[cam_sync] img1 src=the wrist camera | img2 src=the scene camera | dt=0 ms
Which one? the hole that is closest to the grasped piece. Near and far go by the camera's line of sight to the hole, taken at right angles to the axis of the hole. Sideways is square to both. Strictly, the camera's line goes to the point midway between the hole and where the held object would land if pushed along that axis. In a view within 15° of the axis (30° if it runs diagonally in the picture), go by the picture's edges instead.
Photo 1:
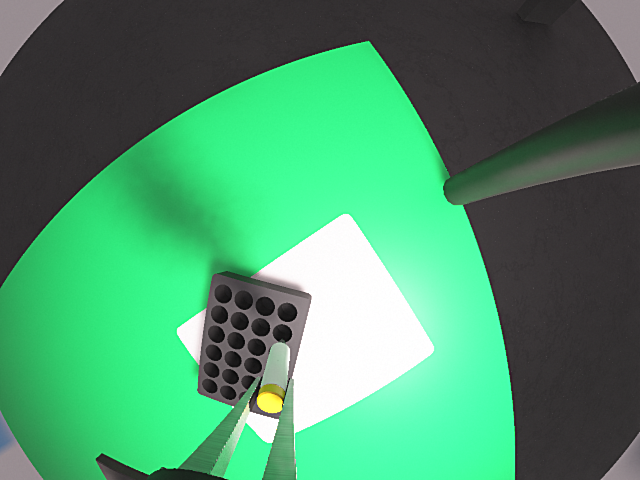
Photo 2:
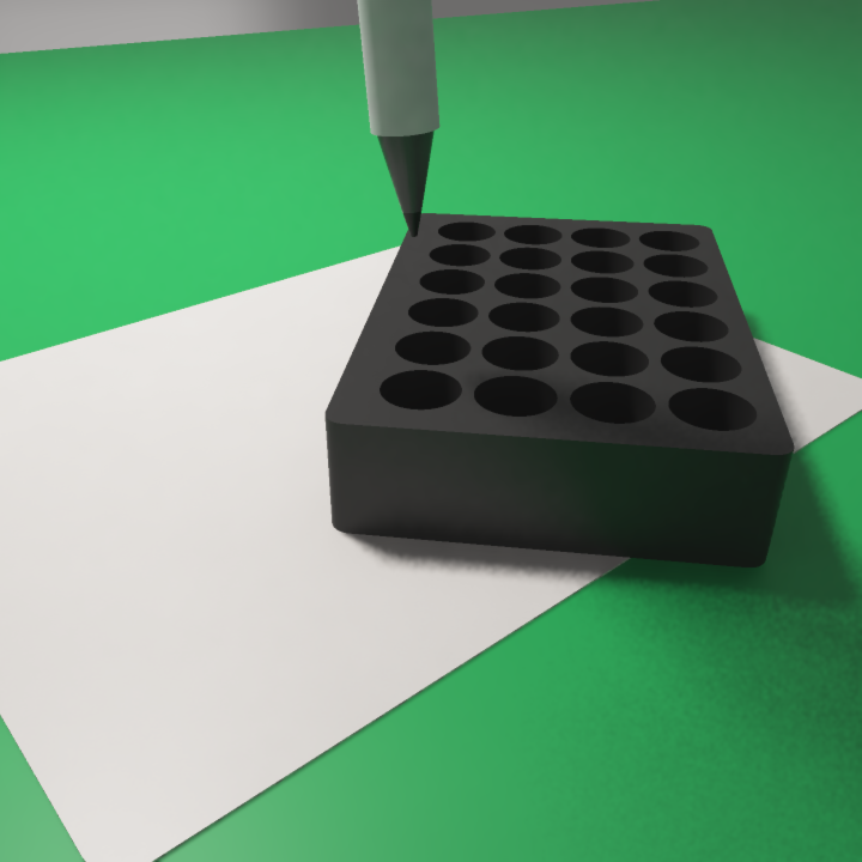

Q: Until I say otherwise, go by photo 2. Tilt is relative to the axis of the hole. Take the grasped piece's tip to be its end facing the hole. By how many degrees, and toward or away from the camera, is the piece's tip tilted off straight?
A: 3 degrees, toward the camera.

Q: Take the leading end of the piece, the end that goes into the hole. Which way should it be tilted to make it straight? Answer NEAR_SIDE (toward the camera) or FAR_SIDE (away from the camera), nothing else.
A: FAR_SIDE

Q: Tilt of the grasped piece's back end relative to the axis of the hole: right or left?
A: Left

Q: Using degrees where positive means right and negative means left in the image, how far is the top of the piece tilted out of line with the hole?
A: -4°

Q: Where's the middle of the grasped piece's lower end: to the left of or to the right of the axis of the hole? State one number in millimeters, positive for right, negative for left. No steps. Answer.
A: -5.3

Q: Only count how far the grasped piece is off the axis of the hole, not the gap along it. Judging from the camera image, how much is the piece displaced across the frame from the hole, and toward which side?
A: 5.3 mm toward the left

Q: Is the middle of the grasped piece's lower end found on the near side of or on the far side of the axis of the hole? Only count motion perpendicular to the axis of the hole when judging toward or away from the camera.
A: Near side

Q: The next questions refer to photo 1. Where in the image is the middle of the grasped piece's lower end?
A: x=282, y=339

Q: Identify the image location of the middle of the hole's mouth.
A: x=282, y=333

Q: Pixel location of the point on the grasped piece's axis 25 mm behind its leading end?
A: x=280, y=350

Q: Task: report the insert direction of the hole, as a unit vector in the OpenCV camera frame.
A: [0.00, 0.00, 1.00]

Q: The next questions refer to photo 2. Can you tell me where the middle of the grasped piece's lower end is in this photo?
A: x=414, y=235

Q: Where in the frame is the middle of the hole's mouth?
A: x=432, y=347

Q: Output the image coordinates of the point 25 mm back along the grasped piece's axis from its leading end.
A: x=406, y=140

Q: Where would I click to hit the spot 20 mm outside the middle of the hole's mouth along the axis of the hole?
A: x=433, y=284

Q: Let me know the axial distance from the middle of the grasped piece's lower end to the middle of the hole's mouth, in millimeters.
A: 36.9

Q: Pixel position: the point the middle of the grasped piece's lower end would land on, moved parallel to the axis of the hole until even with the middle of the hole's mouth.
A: x=414, y=358

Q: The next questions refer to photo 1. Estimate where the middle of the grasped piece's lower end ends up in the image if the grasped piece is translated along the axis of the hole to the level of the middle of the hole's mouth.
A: x=287, y=328

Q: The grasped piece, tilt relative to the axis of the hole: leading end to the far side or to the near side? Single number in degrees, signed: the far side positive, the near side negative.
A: -1

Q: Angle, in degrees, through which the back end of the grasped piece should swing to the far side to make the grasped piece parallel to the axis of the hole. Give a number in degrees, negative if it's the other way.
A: -1
